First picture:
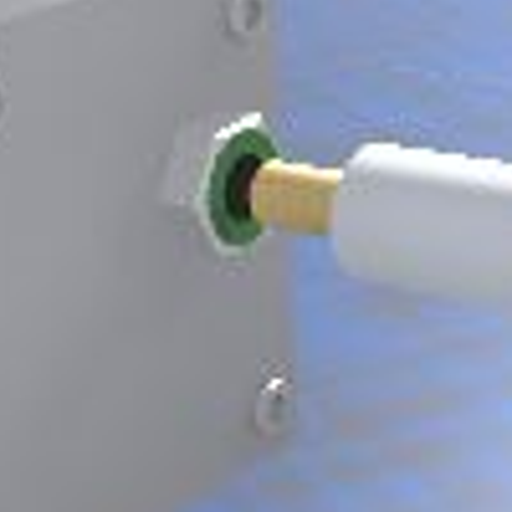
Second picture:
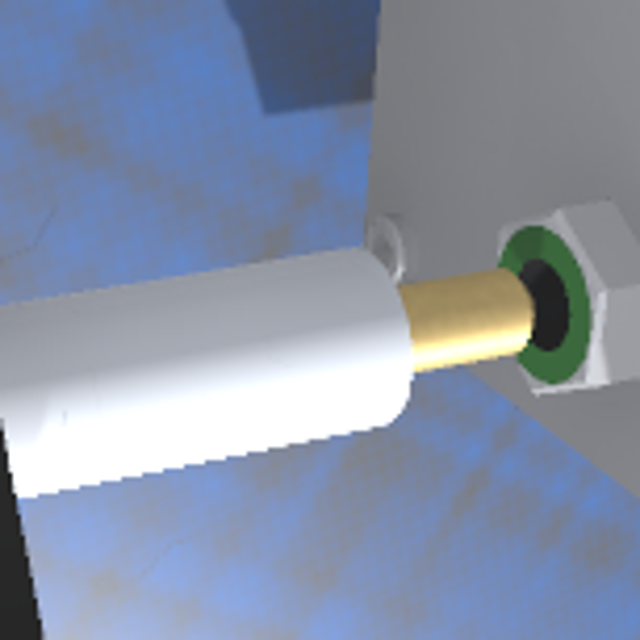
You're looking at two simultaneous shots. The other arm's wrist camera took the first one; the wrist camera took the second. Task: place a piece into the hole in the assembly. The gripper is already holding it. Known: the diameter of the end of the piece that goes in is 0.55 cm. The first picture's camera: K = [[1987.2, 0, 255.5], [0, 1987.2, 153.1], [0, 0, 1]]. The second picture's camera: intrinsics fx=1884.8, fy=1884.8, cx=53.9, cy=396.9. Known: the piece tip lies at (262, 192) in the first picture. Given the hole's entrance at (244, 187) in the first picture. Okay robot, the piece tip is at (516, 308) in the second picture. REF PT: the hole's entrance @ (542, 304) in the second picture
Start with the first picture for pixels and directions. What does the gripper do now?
It's lined up and straight, so guide it straight in.
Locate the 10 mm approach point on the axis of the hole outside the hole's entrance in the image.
(340, 204)
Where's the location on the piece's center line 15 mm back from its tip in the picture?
(409, 218)
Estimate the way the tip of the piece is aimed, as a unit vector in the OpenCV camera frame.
[-0.80, -0.13, 0.59]
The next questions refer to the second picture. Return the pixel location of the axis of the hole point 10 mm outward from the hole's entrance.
(405, 330)
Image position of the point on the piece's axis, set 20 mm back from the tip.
(233, 360)
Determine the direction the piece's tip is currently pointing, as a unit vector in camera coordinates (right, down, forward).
[0.93, -0.17, 0.32]
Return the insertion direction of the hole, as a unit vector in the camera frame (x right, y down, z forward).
[0.93, -0.18, 0.32]
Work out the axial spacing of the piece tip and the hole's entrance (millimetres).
1.8
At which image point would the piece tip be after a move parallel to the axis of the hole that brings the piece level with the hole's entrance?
(541, 304)
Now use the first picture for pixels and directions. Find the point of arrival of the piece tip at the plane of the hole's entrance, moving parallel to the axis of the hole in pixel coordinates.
(244, 188)
